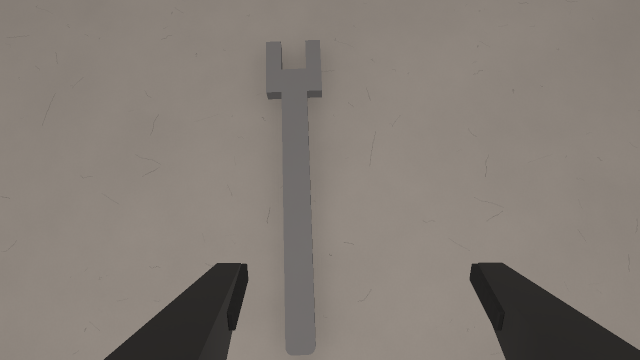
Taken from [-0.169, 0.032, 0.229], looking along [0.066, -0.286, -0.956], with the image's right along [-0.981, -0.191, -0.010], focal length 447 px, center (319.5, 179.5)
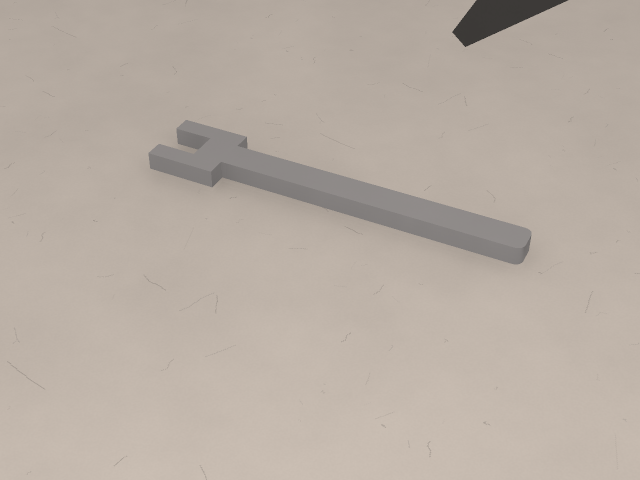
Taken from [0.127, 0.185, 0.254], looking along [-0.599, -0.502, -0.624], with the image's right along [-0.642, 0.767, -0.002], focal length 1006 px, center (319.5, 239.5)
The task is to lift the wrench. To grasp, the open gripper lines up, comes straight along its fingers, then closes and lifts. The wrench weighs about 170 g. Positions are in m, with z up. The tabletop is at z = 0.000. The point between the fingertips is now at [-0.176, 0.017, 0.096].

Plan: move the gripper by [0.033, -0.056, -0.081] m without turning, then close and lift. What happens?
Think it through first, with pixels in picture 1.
Open fingertips: [236, 164] and [364, 163]
Their height above the table: 0.015 m
Way in: clear.
Between the pads: nothing. They close 0.006 m short of it.
Answer: The fingers miss it, and close on air.

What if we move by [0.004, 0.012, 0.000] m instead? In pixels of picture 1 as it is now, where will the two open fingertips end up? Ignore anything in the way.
[225, 310] and [452, 310]

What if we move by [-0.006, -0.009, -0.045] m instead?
[287, 263] and [452, 262]

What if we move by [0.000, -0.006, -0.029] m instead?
[265, 262] and [446, 262]

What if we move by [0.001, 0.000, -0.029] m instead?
[259, 279] and [442, 278]

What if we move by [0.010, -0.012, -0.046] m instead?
[250, 248] and [413, 247]

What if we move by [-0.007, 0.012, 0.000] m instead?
[260, 316] and [489, 316]

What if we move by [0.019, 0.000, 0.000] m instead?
[186, 259] and [406, 258]
